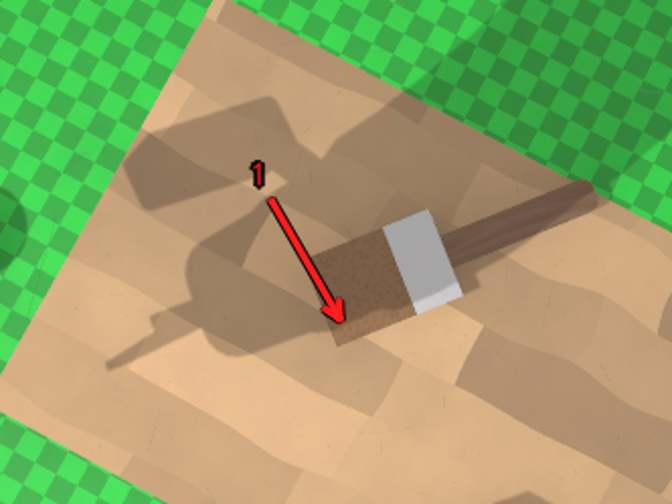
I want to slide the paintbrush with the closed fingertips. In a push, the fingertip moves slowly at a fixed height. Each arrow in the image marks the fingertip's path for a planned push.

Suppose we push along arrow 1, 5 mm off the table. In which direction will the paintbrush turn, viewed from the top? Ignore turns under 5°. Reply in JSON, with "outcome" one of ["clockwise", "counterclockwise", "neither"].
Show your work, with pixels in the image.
The push goes from (271, 200) to (340, 319).
In the image, it goes mostly down.
The center of mass is at (433, 257).
The push's line passes left of the center of mass.
Pushing down, left of the center of mass, turns it counterclockwise.
Answer: {"outcome": "counterclockwise"}
